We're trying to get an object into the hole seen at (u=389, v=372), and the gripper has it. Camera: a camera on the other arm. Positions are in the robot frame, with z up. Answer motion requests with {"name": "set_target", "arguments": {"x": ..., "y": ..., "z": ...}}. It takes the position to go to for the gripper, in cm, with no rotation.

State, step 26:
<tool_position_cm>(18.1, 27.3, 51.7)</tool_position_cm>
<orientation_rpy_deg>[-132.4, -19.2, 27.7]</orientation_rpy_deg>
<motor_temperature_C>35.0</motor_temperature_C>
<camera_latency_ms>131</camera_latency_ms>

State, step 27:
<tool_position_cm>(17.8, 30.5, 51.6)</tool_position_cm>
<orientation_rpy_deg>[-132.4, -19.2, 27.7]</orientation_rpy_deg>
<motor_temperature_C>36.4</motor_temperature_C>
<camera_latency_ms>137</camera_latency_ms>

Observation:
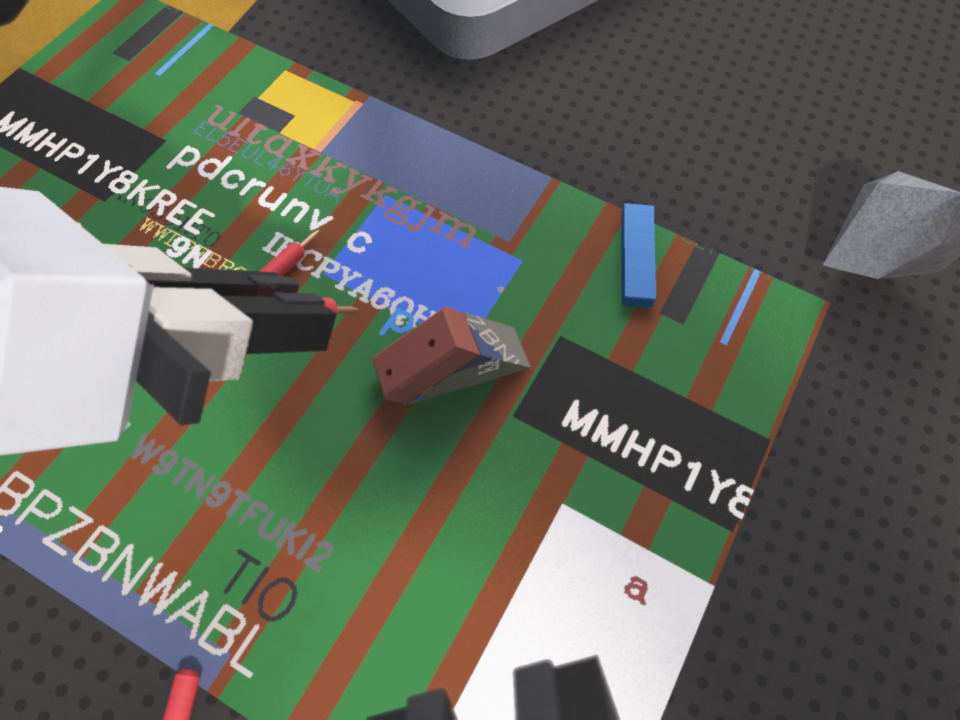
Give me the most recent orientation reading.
[-132.4, -19.2, 27.7]

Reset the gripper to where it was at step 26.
{"name": "set_target", "arguments": {"x": 18.1, "y": 27.3, "z": 51.7}}
